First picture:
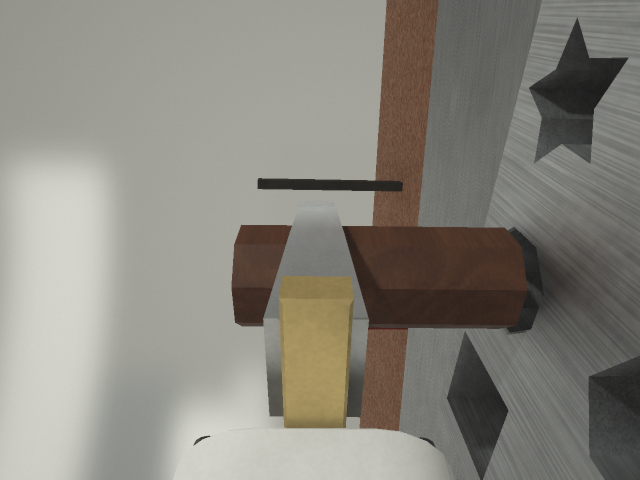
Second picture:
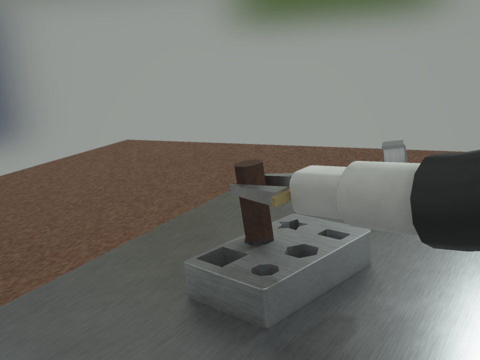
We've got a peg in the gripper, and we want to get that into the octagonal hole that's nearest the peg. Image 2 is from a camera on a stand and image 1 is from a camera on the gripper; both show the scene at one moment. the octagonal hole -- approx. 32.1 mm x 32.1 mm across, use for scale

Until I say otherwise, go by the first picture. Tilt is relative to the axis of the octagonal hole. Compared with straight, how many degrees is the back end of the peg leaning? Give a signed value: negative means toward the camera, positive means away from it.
+4°
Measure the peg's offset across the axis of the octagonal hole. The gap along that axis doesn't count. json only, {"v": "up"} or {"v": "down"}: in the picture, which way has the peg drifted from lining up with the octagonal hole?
{"v": "up"}
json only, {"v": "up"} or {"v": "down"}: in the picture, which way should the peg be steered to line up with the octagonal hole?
{"v": "down"}
